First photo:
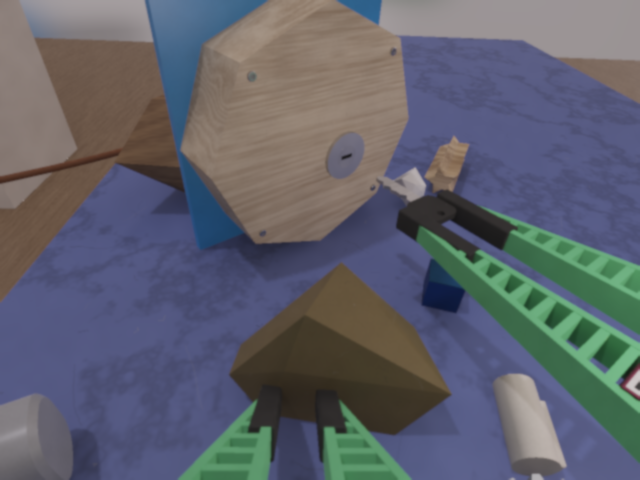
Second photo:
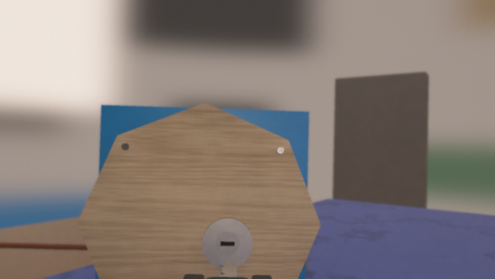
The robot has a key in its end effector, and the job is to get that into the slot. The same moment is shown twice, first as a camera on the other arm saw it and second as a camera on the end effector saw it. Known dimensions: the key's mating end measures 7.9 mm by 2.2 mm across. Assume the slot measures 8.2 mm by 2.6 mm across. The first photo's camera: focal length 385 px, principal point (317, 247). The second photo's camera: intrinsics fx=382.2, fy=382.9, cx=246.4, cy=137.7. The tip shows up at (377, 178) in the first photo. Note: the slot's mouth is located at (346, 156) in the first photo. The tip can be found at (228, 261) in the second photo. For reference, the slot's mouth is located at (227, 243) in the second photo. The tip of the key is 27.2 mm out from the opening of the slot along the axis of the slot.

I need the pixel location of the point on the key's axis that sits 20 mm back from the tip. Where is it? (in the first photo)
(403, 193)

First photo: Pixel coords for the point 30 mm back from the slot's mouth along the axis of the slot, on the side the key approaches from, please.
(381, 177)

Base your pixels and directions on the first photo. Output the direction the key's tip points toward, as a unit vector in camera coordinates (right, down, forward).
[-0.59, -0.52, 0.62]

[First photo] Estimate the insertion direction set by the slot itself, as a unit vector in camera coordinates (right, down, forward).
[-0.61, -0.52, 0.59]

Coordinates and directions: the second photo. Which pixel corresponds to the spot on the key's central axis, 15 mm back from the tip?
(228, 270)

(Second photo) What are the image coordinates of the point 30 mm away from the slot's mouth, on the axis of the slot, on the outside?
(228, 259)

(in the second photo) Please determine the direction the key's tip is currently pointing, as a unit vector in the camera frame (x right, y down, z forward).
[-0.04, 0.04, 1.00]

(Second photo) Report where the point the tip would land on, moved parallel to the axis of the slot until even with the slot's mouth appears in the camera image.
(227, 247)

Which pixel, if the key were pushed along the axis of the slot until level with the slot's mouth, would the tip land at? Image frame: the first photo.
(346, 159)

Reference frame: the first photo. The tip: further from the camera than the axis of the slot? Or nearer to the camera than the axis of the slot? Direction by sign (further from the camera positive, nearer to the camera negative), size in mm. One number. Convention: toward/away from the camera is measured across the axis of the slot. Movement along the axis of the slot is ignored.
1

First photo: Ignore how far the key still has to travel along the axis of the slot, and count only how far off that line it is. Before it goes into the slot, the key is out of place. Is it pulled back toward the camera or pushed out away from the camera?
Pushed out

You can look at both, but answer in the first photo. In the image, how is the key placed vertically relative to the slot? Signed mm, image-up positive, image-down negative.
-2 mm
